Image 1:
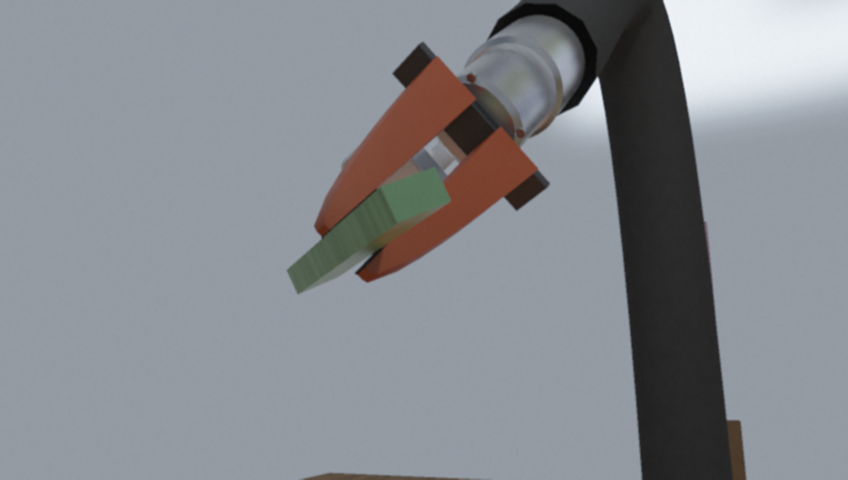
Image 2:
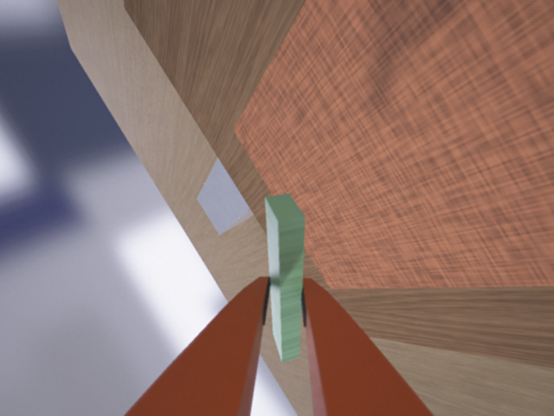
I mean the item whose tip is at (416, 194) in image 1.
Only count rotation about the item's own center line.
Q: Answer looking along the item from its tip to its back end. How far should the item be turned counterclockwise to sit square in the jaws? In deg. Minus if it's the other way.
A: 19

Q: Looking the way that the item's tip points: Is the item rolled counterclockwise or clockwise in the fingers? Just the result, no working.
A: Counterclockwise

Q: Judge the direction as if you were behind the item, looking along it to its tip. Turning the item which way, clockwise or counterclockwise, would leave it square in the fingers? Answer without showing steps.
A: Clockwise

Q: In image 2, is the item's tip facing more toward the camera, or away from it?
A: Away
